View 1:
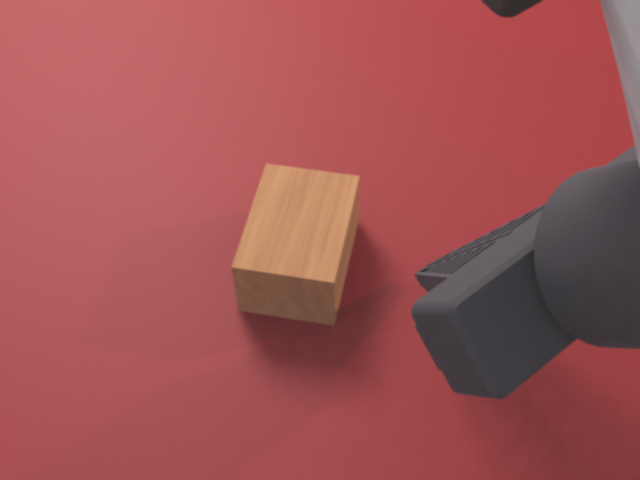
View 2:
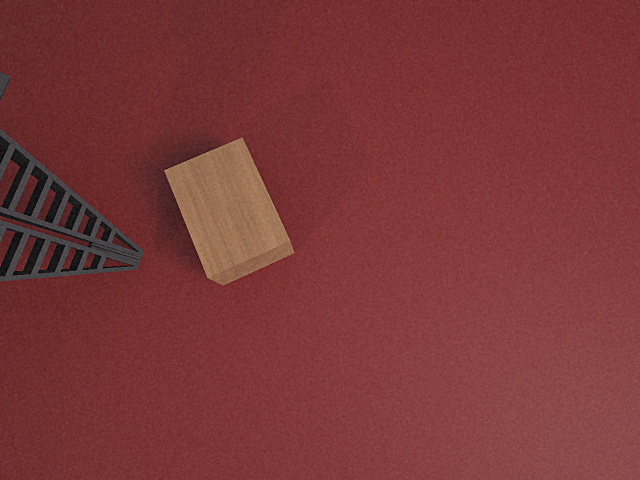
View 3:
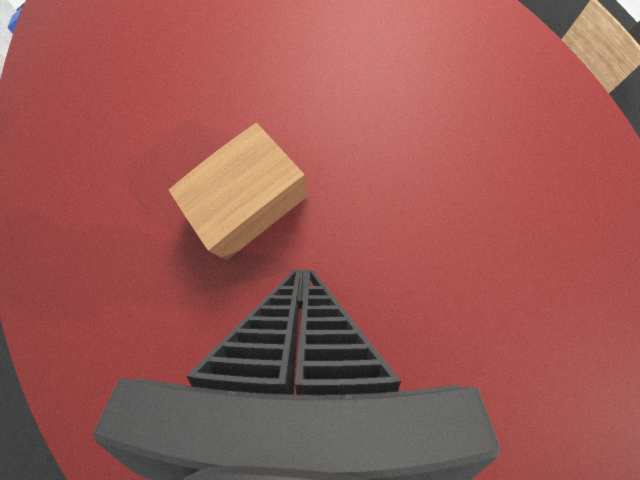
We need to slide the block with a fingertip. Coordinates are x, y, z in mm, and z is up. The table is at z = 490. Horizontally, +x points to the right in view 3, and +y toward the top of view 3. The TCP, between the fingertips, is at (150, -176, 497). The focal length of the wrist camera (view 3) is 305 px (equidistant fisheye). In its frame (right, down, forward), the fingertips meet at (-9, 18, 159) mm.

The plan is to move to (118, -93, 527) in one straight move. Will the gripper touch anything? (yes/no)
yes
